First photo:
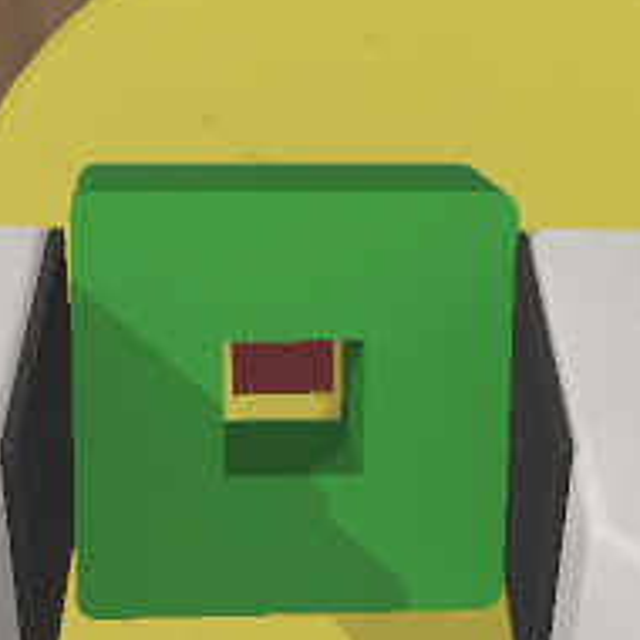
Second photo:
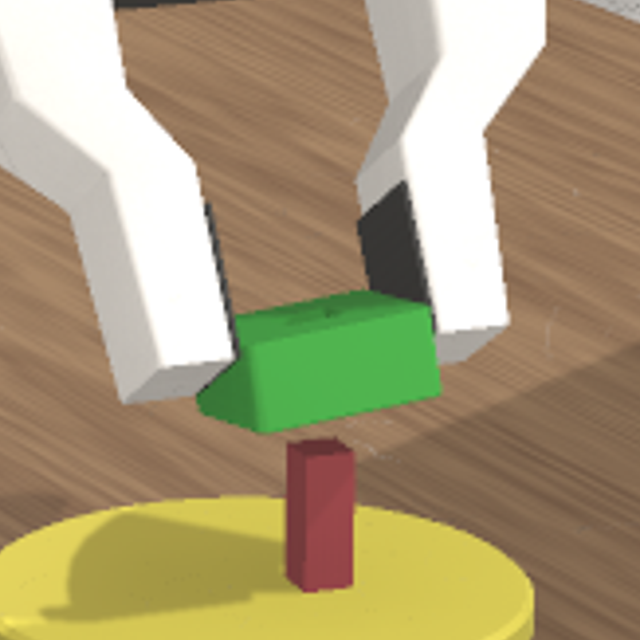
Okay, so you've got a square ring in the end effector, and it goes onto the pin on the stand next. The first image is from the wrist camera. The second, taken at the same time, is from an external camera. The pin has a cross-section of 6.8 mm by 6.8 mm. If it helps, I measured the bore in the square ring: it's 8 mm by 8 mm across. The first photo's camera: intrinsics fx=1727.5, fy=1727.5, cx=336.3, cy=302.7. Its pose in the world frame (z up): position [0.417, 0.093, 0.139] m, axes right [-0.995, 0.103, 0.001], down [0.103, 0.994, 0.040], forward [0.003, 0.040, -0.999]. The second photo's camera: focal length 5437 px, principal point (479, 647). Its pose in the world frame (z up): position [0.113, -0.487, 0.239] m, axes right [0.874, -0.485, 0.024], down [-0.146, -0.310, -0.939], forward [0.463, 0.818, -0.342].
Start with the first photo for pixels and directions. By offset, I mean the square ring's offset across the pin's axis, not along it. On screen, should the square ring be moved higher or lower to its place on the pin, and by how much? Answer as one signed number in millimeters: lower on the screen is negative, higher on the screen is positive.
+0.6 mm
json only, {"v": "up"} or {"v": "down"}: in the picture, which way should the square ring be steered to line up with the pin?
{"v": "up"}
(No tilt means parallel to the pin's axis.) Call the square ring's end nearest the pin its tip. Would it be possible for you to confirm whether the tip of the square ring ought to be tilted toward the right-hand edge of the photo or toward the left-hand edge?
It ought to be tilted toward the right-hand edge.
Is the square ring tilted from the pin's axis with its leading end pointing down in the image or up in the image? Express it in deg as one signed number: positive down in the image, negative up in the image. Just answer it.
-10.4
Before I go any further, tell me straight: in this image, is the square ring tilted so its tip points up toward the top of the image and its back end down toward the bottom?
Yes
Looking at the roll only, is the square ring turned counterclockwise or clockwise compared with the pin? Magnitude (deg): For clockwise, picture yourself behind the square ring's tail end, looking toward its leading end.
1.9 deg clockwise
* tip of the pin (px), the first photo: (281, 343)
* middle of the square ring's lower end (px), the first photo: (279, 358)
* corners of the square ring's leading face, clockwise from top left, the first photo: (77, 162), (480, 163), (466, 541), (82, 549)
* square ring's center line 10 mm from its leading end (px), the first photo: (292, 402)
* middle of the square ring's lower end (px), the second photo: (319, 404)
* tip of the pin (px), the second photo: (320, 447)
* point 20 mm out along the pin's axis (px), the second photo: (323, 297)
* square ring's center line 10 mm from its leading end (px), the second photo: (307, 328)
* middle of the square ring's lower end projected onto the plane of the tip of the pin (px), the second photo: (318, 445)
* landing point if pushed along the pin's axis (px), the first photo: (281, 353)
